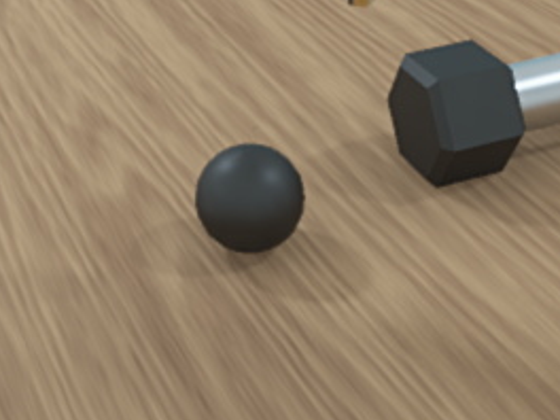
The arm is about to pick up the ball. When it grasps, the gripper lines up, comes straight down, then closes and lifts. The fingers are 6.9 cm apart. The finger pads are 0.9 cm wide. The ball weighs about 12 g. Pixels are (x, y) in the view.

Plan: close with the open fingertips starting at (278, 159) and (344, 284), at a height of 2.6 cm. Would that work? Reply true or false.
false
